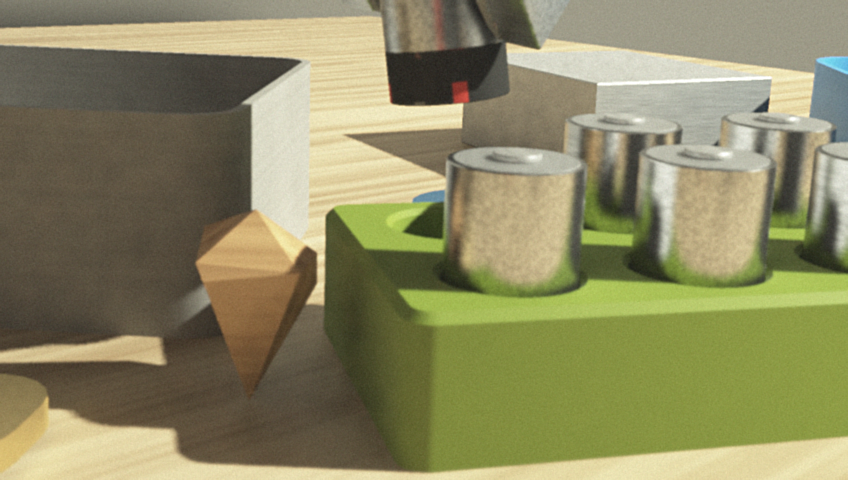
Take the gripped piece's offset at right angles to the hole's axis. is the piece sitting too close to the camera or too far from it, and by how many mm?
too far from the camera, 2 mm
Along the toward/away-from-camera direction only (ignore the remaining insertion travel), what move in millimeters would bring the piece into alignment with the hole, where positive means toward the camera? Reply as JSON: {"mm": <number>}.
{"mm": 2}
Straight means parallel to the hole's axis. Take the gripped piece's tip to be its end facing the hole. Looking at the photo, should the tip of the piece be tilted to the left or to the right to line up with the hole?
To the left.
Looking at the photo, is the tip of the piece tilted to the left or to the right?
To the right.
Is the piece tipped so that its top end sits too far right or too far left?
left
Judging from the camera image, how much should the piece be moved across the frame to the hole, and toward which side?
2 mm toward the right
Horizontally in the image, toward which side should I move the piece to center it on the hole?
The right.
